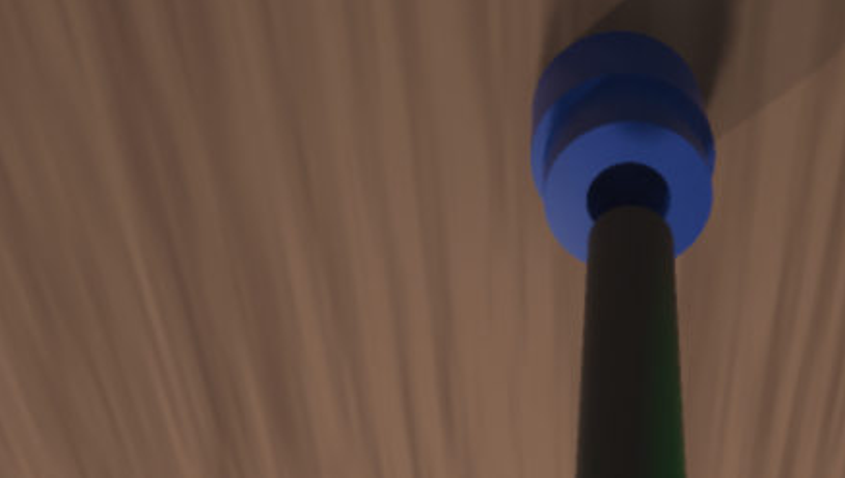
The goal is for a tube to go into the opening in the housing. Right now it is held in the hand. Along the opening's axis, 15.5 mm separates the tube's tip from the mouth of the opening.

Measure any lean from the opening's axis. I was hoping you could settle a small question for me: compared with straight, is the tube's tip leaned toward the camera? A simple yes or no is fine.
Yes

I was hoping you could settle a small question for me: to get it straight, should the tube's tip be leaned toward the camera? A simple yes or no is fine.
No

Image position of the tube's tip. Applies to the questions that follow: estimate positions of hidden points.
(630, 242)

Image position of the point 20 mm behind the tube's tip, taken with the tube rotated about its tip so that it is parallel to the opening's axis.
(641, 327)

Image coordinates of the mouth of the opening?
(628, 200)

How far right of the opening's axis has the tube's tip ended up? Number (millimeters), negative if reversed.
-0.4

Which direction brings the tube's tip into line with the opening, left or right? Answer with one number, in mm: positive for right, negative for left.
0.4

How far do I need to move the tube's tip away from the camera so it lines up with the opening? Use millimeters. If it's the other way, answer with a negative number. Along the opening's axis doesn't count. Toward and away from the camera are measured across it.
2.2

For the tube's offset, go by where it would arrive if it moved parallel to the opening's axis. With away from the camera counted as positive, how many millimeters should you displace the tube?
2.2 mm

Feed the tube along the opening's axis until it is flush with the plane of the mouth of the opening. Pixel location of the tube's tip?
(624, 188)

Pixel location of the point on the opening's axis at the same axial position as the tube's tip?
(635, 255)

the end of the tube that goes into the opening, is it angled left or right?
right

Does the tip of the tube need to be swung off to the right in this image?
No.

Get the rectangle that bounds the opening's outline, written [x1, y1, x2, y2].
[586, 162, 670, 237]
